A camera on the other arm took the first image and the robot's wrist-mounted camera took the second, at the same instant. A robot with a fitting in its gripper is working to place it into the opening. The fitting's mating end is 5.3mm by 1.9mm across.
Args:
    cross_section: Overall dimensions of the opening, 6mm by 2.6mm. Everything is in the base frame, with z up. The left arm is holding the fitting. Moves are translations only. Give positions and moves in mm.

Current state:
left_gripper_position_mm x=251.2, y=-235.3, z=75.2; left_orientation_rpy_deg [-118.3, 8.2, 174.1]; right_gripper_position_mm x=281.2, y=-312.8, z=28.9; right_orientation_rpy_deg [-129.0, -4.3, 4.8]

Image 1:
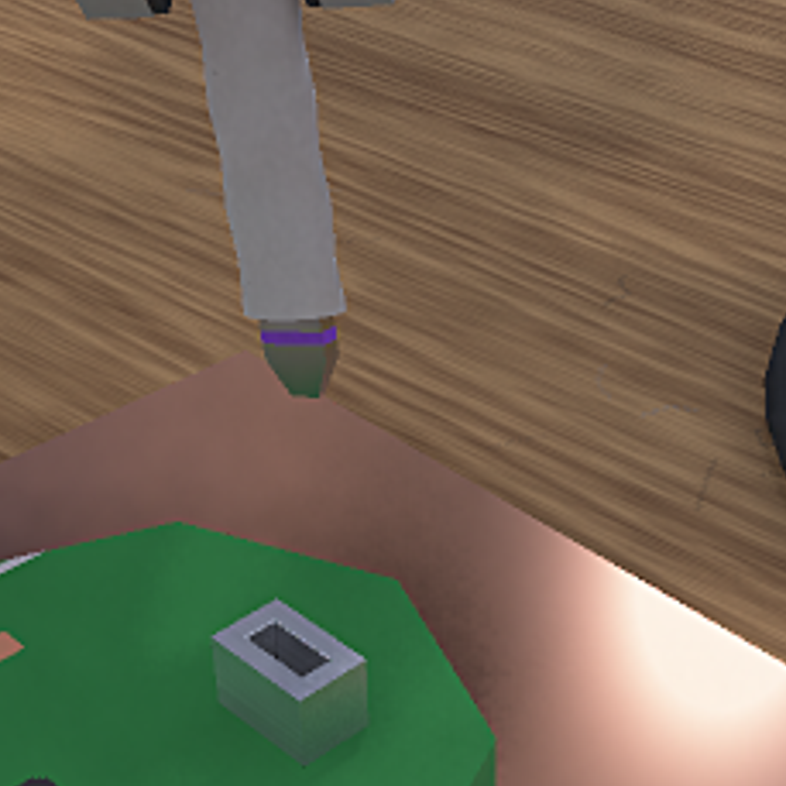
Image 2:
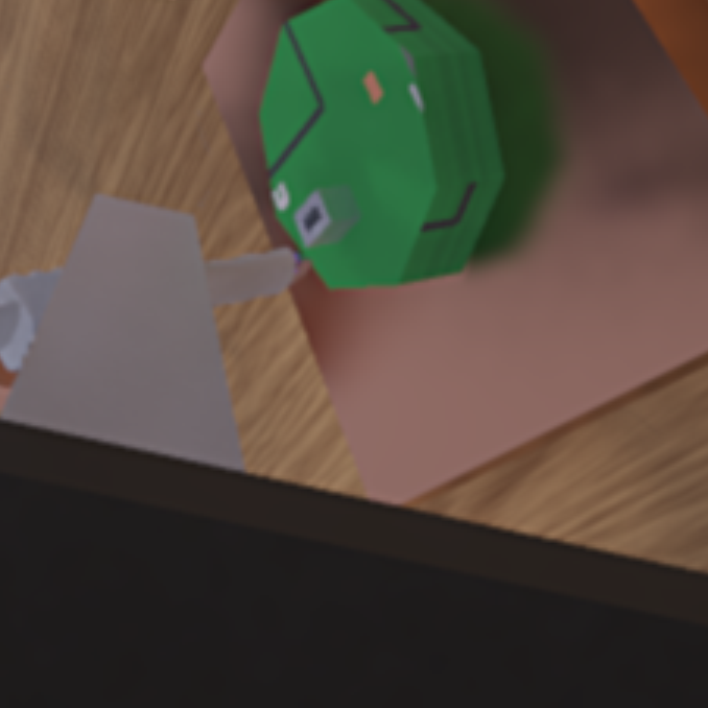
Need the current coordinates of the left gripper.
x=251.2, y=-235.3, z=75.2
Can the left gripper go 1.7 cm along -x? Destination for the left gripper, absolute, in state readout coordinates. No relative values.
x=234.2, y=-235.3, z=75.2
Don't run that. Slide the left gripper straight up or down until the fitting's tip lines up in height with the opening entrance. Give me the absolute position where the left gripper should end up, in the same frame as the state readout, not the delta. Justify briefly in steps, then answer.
Now at x=251.2, y=-235.3, z=75.2
Move by x=0.0, y=0.0, z=-11.0
x: 251.2 + 0.0 = 251.2
y: -235.3 + 0.0 = -235.3
z: 75.2 - 11.0 = 64.2
Answer: x=251.2, y=-235.3, z=64.2
